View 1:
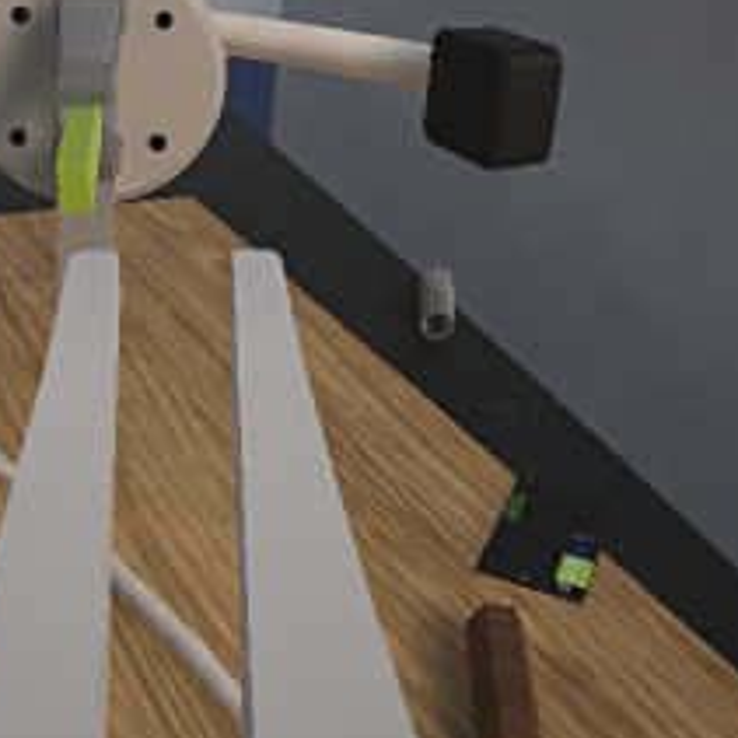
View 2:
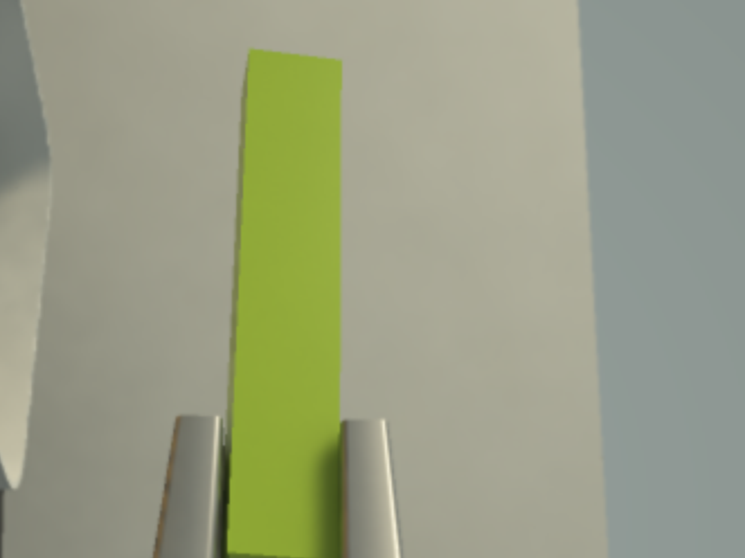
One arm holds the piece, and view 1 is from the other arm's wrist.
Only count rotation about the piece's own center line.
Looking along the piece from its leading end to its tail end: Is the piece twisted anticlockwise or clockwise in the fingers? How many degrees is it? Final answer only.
8° anticlockwise
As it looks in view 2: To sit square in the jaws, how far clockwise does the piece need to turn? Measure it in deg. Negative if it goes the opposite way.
-8
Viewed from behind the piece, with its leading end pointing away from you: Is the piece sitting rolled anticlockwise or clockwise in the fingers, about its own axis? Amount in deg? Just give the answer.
8° clockwise
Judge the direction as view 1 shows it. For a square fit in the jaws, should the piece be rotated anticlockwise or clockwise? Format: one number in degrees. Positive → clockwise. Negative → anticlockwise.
8
